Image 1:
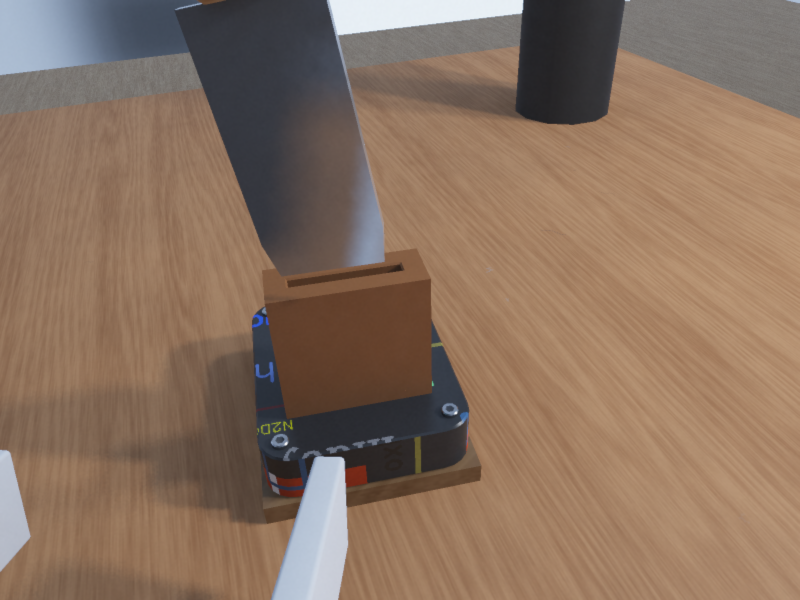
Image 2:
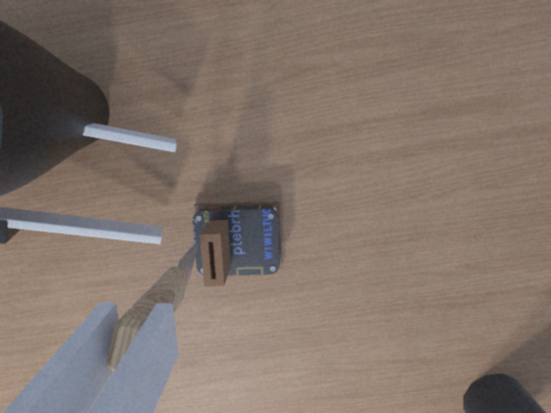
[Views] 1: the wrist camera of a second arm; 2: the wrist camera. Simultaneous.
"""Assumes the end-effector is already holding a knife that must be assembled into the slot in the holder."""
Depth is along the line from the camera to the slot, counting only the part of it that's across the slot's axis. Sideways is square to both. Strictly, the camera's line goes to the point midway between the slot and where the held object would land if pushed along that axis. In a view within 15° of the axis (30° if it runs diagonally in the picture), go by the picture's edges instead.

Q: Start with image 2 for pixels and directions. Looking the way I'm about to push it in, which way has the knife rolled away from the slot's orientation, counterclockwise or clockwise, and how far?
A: Clockwise, 16°.

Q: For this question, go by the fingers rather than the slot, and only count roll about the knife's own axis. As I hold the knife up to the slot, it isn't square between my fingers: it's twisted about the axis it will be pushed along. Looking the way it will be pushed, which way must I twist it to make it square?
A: Counterclockwise

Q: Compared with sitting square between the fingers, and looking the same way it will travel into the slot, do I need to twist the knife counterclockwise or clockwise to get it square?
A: counterclockwise

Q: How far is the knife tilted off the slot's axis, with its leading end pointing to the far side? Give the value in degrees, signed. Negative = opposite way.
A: 10

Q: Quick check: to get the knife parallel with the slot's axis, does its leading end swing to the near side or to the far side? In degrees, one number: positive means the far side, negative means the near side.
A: -10

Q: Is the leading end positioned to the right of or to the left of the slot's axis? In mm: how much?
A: left, 10.6 mm

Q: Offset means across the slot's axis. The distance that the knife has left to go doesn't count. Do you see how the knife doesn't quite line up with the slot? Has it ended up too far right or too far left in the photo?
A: It's ended up too far left.
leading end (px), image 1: (332, 268)
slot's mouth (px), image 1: (344, 274)
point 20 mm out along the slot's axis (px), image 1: (337, 195)
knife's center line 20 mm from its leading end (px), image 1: (305, 180)
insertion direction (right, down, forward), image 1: [0.03, 0.81, 0.58]
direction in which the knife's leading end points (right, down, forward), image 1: [0.20, 0.82, 0.54]
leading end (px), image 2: (193, 261)
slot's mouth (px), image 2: (212, 260)
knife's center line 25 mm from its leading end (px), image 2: (186, 270)
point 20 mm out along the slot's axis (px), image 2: (206, 272)
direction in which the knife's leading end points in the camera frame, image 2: [-0.05, -0.09, 0.99]
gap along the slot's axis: 8.8 mm
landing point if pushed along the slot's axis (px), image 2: (196, 256)
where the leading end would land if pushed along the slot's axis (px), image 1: (336, 302)

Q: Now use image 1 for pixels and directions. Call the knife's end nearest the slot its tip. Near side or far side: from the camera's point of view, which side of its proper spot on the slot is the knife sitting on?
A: Near side

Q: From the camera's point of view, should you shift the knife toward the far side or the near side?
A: The far side
